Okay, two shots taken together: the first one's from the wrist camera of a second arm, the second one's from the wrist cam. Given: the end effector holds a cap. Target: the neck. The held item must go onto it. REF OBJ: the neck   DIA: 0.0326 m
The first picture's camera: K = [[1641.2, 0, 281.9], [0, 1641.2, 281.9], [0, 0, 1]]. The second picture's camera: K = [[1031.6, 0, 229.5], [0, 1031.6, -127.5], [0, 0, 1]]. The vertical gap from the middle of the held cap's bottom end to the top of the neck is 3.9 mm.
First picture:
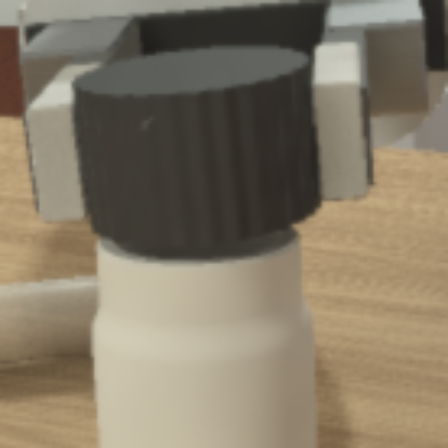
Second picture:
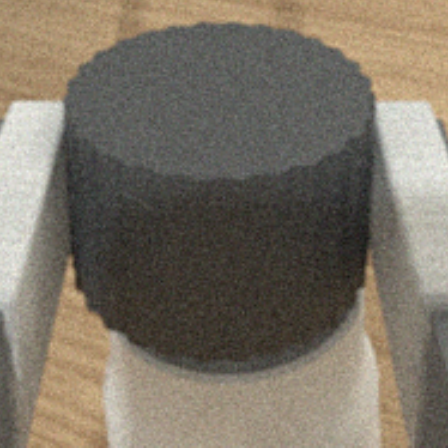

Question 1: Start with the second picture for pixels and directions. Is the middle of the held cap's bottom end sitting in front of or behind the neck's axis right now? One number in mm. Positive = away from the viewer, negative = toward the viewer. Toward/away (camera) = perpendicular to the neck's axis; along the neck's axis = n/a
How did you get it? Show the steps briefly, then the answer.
The second picture: lower end at (220, 252), neck at (233, 278)
The first picture: lower end at (206, 212), neck at (198, 236)
Let g be the gap along the axis, d the offset away from the second picture's camera, and s the offset to the right in the second picture
s ≈ -1.4 mm
In the second picture it looks 3.2 mm out along the axis: 0.77 g + 0.64 d = 3.2
In the first picture it looks 3.7 mm out along the axis: 0.96 g - 0.26 d + 0.01 s = 3.7
Solving: g = 3.9 mm, d = 0.3 mm
Answer: 0.3

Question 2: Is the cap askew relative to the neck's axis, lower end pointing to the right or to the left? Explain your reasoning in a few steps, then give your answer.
Lower end at (220, 252)
20 mm back along its center line: (219, 111)
If it were straight, that would be at (210, 113)
The difference has a component of 9.8 px to the right
At about 8.36 px/mm, that's 9.8 / 8.36 = 1.2 mm
Its back end leans asin(1.2 / 20) = 3° that way, so its lower end points to the left
Answer: Left

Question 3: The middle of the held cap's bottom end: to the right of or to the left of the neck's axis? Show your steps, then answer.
Lower end at (220, 252), neck at (233, 278)
Gap along the axis ≈ 3.9 mm
Pushed straight on, it lands at (222, 278)
Its miss has a component of 11.4 px to the left
Scale that way ≈ 7.9 px/mm
Offset = 11.4 / 7.9 = 1.4 mm
Answer: Left
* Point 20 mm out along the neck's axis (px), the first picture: (192, 112)
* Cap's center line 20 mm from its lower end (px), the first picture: (192, 88)
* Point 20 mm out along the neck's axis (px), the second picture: (224, 142)
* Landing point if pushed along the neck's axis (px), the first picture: (207, 236)

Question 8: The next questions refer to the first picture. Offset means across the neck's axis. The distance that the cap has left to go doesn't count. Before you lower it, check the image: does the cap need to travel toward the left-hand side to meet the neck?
Yes

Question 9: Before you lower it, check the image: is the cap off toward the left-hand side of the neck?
No
